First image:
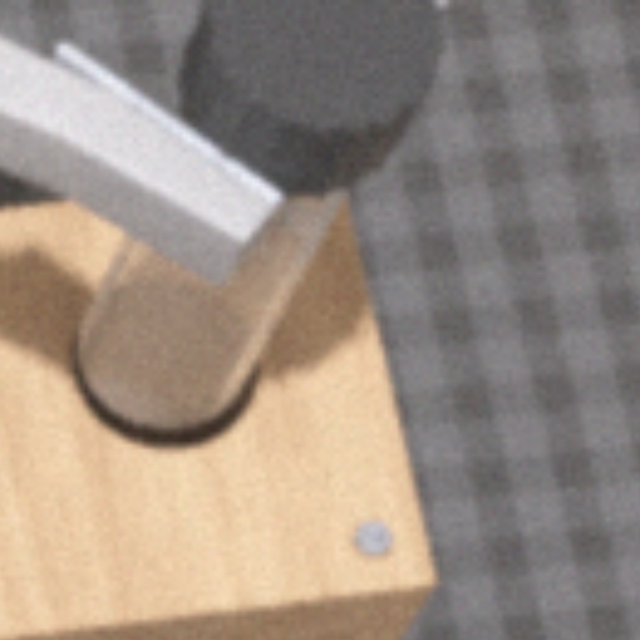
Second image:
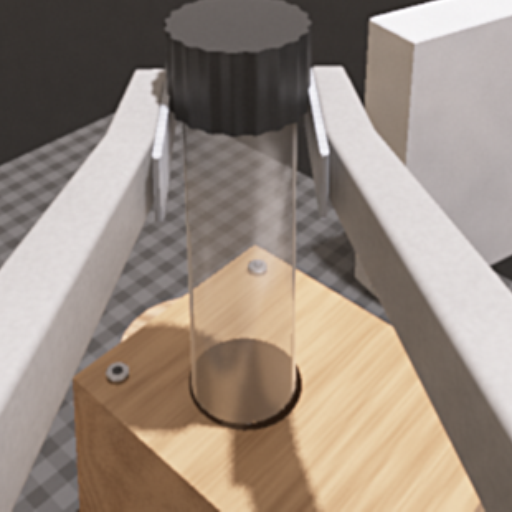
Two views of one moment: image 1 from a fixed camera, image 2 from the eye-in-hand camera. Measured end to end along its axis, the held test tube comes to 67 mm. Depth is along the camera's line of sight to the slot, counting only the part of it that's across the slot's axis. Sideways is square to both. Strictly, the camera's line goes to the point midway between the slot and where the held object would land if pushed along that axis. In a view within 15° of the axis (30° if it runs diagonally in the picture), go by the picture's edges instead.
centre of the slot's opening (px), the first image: (165, 364)
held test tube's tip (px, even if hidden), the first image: (160, 355)
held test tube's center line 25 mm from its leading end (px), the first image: (218, 240)
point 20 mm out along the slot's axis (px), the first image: (207, 276)
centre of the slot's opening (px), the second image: (245, 381)
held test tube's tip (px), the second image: (243, 384)
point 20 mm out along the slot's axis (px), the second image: (247, 283)
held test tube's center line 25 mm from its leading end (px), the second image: (241, 259)
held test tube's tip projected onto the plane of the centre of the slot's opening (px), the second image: (243, 385)
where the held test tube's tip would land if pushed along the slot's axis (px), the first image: (159, 356)
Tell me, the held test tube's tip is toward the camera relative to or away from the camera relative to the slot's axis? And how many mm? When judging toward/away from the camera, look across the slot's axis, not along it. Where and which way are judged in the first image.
away, 0.6 mm
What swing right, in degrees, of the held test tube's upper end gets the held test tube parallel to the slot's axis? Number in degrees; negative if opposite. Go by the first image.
-1
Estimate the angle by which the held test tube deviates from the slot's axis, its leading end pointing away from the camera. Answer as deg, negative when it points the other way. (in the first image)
-1
